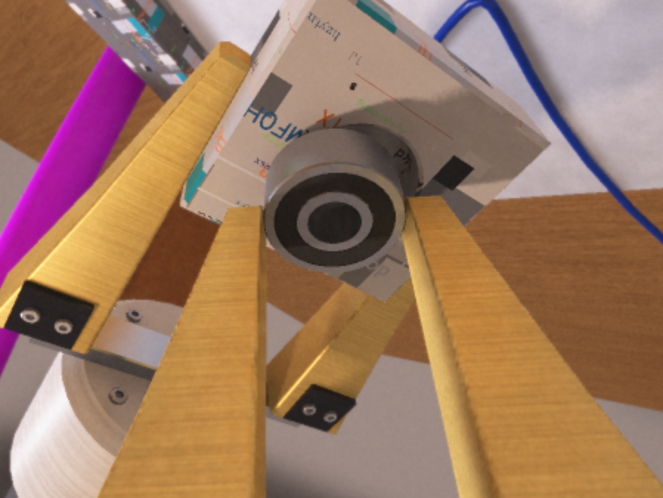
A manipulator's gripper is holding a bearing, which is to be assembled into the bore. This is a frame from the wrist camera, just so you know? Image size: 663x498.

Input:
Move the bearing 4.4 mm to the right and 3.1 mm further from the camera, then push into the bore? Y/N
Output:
No. Tilt the bearing's rear end 4° to the right and 2° nearer to the camera, pivoting on its leading end. Then make that move, and push it straight in.
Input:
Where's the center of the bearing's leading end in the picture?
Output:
(331, 188)
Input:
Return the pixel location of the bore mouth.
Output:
(354, 187)
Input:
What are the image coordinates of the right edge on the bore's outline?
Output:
(419, 172)
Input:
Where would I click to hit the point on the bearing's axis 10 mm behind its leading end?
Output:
(334, 219)
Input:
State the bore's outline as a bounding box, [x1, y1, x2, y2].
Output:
[288, 127, 419, 239]
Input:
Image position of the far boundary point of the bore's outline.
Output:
(364, 237)
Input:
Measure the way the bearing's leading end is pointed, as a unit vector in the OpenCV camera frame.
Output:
[0.00, -0.71, 0.70]
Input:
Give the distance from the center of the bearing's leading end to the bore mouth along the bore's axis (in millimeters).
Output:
2.7 mm
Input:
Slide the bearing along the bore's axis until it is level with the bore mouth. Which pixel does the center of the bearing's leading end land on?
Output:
(330, 180)
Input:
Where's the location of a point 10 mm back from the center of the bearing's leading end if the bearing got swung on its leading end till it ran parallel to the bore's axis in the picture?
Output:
(337, 217)
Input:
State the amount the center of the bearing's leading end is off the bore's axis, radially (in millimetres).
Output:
5.4 mm
